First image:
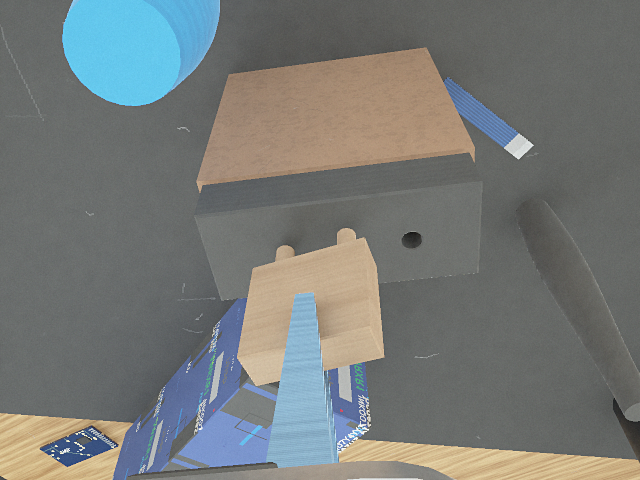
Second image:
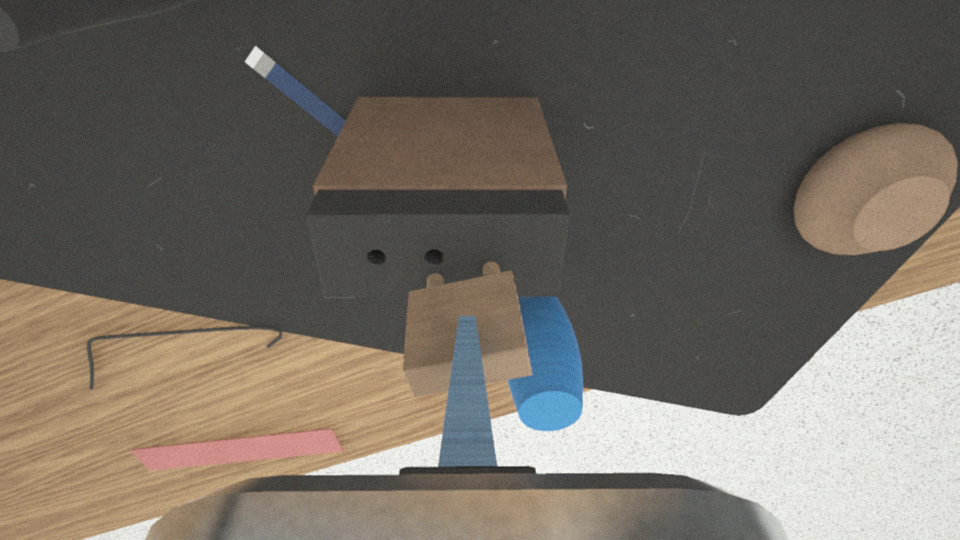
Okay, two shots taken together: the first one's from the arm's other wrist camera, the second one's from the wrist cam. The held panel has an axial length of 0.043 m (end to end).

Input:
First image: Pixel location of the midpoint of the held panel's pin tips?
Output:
[315, 242]
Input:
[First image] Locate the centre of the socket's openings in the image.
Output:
[380, 244]
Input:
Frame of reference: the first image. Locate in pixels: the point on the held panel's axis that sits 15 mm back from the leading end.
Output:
[314, 277]
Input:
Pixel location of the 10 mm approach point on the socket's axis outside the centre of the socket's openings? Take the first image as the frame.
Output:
[383, 266]
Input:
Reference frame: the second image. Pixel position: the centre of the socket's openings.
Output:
[405, 257]
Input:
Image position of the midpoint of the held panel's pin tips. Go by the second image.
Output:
[462, 273]
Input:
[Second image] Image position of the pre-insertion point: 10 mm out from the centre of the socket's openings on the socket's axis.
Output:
[402, 277]
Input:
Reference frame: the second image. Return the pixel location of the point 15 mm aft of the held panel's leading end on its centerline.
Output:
[464, 303]
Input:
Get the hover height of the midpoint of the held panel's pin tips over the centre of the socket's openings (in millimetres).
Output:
1.9 mm
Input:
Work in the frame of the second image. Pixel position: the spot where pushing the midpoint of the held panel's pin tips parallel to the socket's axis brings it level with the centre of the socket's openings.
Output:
[462, 269]
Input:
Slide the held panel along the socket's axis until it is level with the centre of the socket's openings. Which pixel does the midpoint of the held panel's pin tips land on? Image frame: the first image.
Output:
[315, 238]
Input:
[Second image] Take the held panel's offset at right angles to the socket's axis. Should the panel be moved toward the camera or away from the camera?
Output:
toward the camera
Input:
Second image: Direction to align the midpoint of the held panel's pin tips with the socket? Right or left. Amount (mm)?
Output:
left, 18.7 mm
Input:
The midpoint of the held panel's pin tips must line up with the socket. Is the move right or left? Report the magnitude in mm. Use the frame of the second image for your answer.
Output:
left, 18.7 mm
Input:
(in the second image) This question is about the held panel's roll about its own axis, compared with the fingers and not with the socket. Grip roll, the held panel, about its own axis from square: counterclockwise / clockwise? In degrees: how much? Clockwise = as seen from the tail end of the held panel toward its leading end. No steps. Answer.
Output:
counterclockwise, 13°
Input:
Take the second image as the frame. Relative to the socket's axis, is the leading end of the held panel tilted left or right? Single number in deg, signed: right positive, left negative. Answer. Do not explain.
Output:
-2
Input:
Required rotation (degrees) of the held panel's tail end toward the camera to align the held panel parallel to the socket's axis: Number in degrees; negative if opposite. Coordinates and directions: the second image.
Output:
0
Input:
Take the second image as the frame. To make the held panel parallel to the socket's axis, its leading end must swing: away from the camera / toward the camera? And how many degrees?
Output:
0°
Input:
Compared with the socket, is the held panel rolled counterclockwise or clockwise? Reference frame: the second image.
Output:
counterclockwise
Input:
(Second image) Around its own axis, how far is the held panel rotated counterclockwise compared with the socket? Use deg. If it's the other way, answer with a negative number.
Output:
13
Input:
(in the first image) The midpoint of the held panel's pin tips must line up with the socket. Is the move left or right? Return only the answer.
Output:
right
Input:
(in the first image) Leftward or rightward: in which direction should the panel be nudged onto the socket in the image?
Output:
Rightward
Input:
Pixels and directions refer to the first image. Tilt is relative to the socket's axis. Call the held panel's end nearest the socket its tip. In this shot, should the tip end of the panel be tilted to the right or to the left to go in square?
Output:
It should be tilted to the left.
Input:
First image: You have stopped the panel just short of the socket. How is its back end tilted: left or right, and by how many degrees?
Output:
Left, 2°
